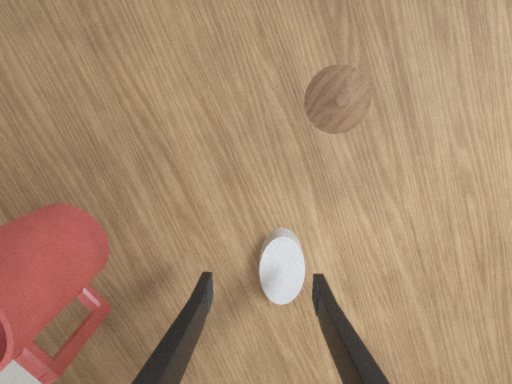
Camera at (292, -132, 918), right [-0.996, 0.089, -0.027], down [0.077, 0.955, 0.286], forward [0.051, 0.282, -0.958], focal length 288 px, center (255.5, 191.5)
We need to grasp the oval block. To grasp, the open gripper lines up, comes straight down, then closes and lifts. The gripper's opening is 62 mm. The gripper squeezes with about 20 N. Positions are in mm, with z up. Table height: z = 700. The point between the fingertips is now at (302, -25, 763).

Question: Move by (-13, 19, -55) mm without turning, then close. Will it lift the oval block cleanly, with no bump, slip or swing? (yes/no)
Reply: yes
